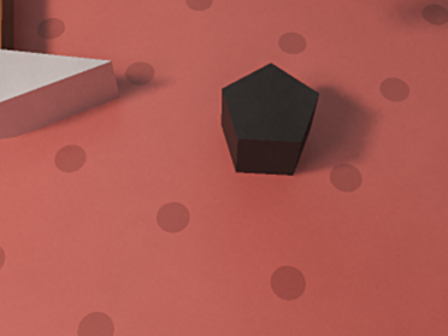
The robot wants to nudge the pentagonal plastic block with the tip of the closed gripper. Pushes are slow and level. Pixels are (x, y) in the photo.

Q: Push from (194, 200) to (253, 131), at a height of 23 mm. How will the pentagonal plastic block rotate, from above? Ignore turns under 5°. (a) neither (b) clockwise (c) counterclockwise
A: a
